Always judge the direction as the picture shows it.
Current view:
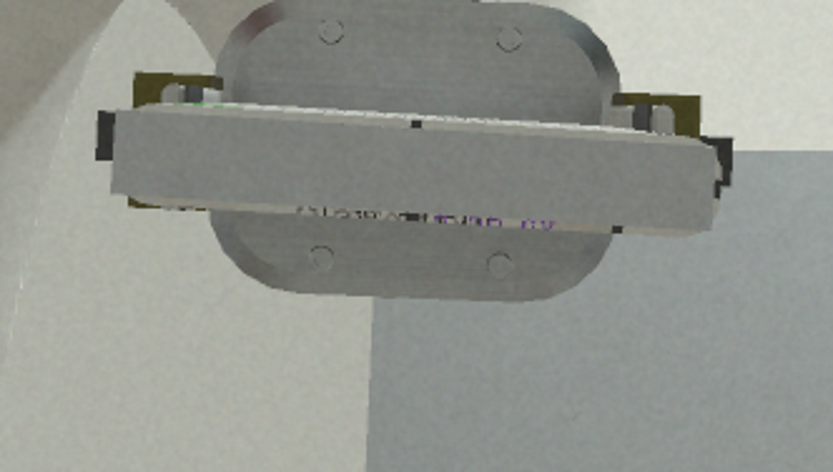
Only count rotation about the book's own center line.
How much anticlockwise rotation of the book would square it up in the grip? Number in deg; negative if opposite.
1.2
